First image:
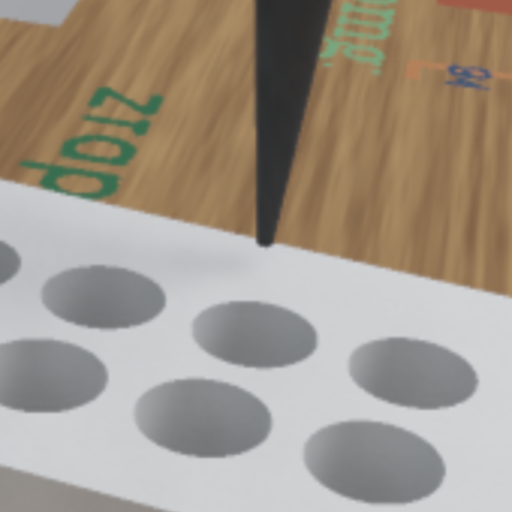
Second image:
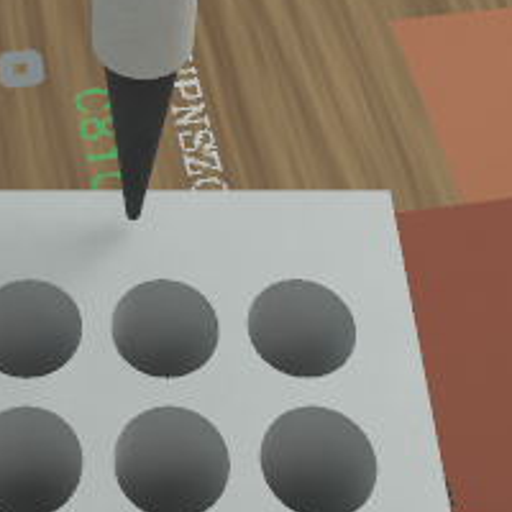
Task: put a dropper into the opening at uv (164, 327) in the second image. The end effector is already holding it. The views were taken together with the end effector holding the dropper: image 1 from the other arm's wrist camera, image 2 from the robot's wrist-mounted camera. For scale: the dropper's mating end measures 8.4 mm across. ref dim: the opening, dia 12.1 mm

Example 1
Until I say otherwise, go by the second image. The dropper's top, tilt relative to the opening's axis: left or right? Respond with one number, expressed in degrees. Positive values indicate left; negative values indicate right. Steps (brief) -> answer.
Tip at [133, 214]
30 mm back along its center line: [141, 50]
If it were straight, that would be at [141, 49]
The difference has a component of 0.2 px right
At about 9.82 px/mm, that's 0.2 / 9.82 = 0.0 mm
Its top leans asin(0.0 / 30) = 0° that way
Answer: 0
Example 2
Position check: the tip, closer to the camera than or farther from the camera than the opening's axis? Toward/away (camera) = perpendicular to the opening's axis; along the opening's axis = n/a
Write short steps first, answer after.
The second image: tip at [133, 214], opening at [164, 327]
The first image: tip at [264, 243], opening at [254, 333]
Let g be the gap along the axis, d the offset away from the second image's camera, and s the offset to the right in the second image
s ≈ -4.5 mm
In the second image it looks 12.3 mm out along the axis: 0.48 g + 0.87 d + 0.03 s = 12.3
In the first image it looks 9.1 mm out along the axis: 0.86 g + 0.49 d - 0.17 s = 9.1
Solving: g = 2.3 mm, d = 13.0 mm
Answer: farther
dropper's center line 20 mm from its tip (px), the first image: [286, 58]
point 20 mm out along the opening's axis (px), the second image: [173, 228]
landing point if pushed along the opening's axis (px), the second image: [132, 225]
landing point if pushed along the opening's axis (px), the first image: [262, 264]
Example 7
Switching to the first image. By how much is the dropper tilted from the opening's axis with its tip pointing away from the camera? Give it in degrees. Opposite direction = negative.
0
